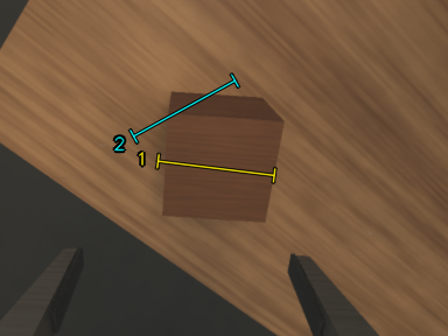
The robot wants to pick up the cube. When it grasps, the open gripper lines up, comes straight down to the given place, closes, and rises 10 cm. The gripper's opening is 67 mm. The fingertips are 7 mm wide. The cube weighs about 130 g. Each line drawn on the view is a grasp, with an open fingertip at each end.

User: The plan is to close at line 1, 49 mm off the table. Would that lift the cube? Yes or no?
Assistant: Yes
